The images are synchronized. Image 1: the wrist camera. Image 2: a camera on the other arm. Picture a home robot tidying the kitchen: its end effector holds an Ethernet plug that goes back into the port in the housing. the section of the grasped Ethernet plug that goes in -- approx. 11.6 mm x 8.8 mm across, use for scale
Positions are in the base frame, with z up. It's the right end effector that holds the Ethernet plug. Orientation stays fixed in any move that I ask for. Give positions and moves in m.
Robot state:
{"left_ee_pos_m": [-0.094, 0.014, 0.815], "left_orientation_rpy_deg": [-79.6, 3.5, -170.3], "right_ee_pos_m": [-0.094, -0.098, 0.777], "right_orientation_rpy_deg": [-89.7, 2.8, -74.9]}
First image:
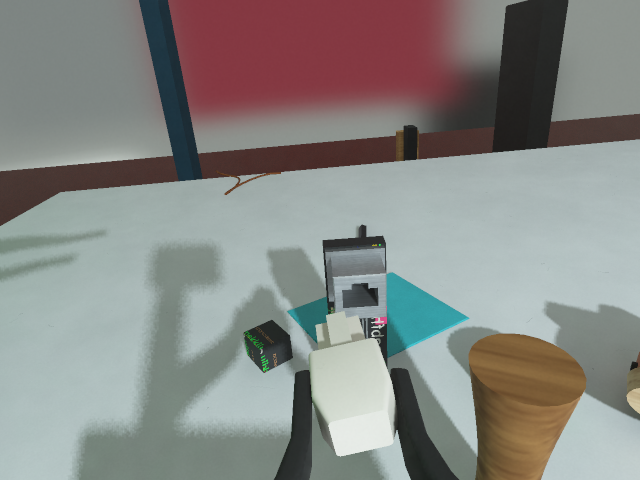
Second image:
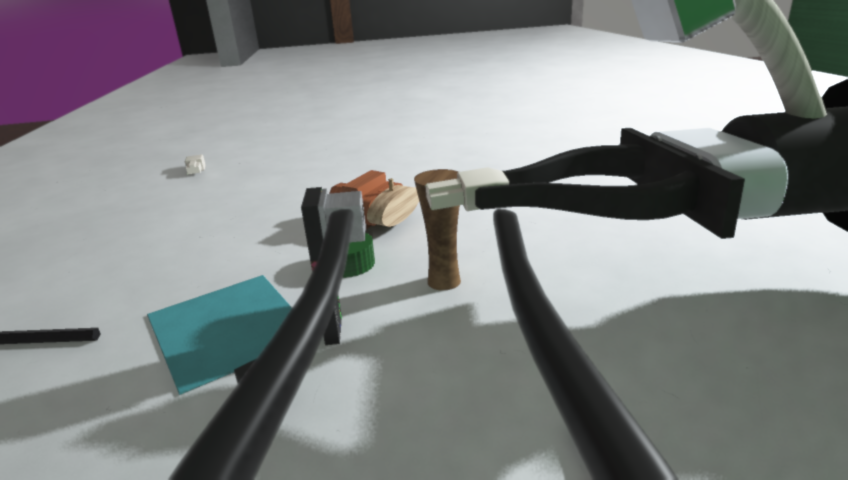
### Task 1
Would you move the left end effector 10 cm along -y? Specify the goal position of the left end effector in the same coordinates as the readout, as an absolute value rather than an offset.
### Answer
[-0.094, -0.086, 0.815]
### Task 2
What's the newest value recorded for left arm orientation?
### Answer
[-79.6, 3.5, -170.3]
